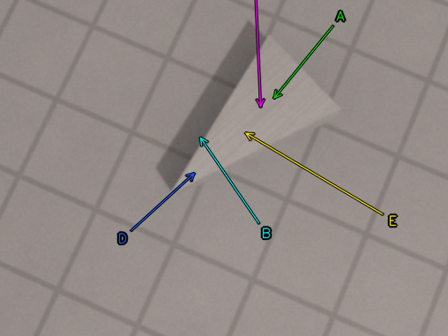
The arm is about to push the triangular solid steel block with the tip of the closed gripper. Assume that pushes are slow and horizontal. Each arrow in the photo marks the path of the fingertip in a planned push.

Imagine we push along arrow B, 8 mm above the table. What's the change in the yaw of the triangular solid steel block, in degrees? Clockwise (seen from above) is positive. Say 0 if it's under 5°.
33
